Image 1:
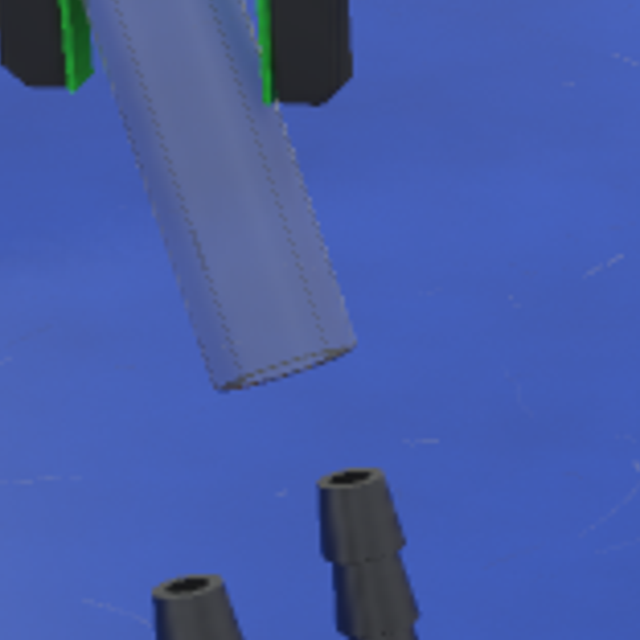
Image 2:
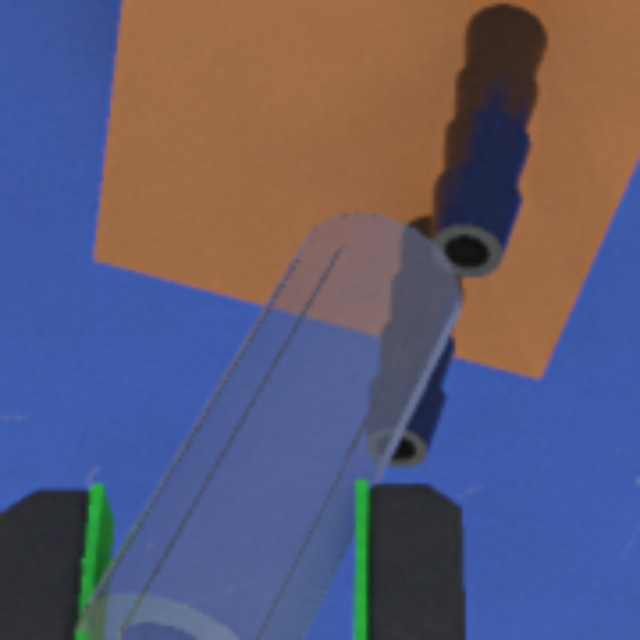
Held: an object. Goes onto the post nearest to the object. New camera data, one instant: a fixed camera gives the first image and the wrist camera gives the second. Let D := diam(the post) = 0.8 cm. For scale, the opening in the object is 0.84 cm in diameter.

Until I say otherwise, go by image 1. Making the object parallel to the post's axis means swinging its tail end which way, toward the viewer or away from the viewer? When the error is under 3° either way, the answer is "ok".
Toward
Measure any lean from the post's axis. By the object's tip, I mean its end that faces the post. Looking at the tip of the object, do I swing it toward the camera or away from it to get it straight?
Away
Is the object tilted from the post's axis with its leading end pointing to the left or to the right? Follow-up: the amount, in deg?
Right, 7.3°
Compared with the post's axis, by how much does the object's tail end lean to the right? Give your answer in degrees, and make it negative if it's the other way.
-7.3
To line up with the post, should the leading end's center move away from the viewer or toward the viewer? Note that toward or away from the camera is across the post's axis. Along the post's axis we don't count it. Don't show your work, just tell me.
Toward
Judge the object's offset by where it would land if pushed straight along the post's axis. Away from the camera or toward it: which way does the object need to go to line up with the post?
toward
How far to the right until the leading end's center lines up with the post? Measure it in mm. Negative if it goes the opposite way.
3.8
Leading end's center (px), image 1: (286, 368)
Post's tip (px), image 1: (350, 477)
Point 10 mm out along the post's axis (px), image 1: (330, 374)
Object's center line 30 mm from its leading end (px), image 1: (180, 54)
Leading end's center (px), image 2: (380, 281)
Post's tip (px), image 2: (466, 252)
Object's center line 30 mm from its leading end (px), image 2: (239, 543)
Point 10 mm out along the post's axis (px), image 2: (451, 337)
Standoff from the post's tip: 9.4 mm
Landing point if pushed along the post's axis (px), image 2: (398, 201)
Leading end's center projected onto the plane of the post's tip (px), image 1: (305, 465)
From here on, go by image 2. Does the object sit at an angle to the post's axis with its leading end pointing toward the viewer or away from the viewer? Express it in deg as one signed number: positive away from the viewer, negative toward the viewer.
4.3
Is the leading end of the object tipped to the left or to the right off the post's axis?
Right
